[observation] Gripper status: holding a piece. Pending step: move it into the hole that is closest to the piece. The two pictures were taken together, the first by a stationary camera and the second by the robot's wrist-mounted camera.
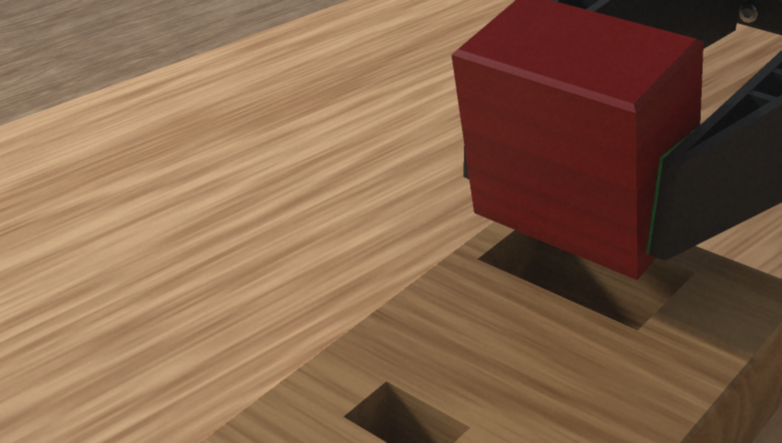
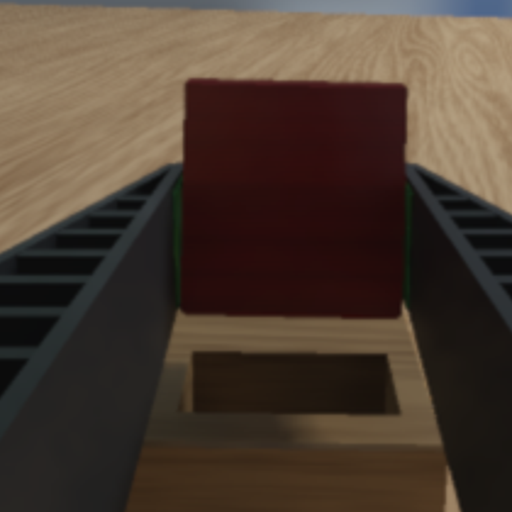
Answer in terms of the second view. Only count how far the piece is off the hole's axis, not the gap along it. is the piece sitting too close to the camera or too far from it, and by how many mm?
too far from the camera, 2.0 mm

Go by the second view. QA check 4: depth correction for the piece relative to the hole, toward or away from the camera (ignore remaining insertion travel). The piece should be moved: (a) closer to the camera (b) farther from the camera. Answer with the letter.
a

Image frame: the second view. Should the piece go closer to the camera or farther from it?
Closer

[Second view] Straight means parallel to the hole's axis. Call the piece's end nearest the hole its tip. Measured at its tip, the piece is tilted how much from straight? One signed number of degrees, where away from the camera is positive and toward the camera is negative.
-11°
